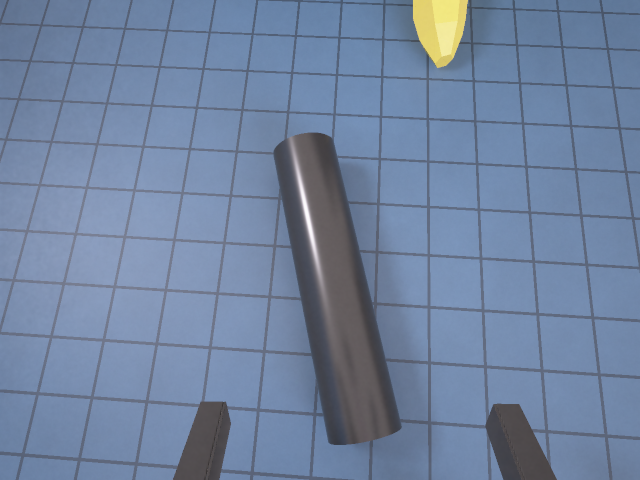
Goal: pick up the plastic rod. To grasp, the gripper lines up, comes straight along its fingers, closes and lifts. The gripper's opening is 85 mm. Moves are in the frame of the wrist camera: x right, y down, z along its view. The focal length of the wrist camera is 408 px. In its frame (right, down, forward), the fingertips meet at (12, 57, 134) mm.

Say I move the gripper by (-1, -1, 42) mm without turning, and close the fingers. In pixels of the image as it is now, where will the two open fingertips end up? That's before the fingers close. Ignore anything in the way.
(247, 370) and (445, 371)

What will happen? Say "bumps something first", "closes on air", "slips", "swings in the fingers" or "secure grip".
slips
